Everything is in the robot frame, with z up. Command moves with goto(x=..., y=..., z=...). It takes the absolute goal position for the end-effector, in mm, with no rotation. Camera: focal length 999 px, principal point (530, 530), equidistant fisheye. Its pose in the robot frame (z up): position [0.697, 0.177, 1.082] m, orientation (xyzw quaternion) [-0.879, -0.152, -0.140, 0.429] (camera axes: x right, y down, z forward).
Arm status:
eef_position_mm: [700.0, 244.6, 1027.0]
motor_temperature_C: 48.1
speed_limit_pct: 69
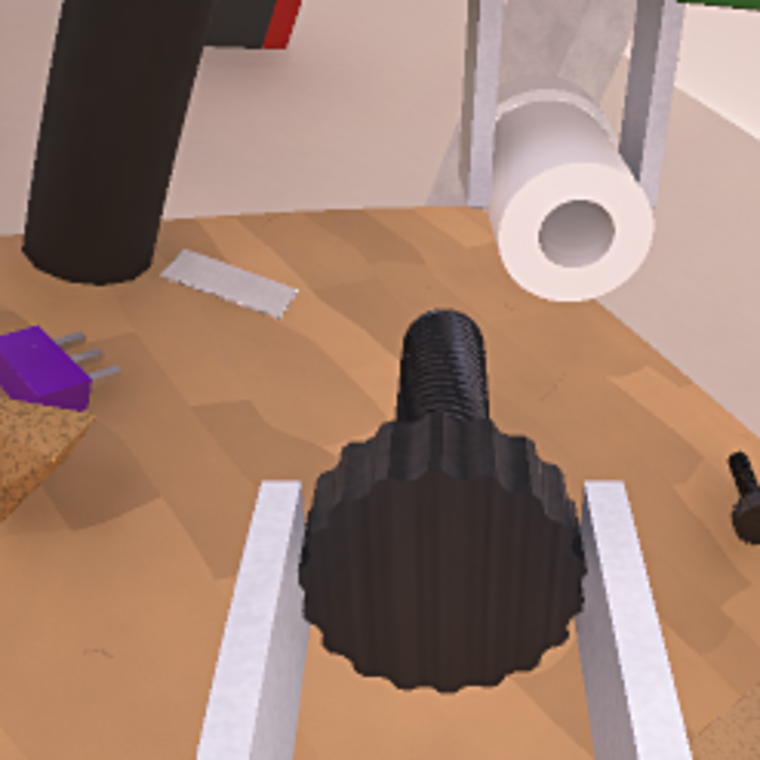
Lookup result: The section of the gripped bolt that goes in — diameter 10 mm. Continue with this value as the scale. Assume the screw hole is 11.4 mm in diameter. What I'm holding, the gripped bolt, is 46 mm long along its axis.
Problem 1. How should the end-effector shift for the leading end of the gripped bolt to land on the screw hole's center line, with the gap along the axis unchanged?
goto(x=719.9, y=251.7, z=1034.1)
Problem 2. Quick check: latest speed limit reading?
69%
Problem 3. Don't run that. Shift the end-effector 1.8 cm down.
goto(x=700.0, y=244.6, z=1009.0)
